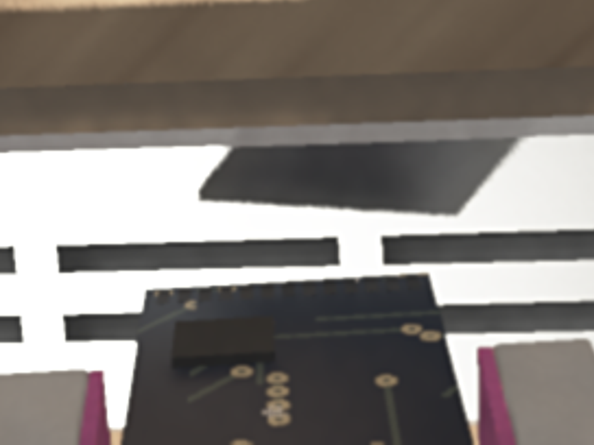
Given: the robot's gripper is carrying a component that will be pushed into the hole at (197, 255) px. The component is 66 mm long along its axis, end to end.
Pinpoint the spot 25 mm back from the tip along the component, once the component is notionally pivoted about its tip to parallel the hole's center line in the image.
[262, 428]
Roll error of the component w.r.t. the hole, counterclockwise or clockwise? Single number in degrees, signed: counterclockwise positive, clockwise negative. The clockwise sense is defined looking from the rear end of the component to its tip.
-1
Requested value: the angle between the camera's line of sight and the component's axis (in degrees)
24°
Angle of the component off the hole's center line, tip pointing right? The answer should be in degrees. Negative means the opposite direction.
-5
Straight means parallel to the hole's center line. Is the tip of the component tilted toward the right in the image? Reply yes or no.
no
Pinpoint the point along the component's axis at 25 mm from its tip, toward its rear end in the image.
[294, 416]
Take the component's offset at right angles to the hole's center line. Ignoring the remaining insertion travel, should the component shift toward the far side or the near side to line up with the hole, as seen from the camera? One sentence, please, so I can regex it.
It should shift toward the far side.
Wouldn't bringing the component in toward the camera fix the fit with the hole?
No
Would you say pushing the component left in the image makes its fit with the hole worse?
No
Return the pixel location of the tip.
[287, 286]
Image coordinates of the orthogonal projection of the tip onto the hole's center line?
[185, 291]
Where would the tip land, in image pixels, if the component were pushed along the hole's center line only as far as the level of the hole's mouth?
[293, 250]
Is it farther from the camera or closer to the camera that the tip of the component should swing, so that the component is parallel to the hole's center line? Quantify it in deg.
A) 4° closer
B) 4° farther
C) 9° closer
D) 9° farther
A
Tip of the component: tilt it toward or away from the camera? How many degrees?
Toward, 4°
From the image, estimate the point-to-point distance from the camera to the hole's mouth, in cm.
17.2 cm
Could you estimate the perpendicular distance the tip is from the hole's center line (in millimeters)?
10.1 mm
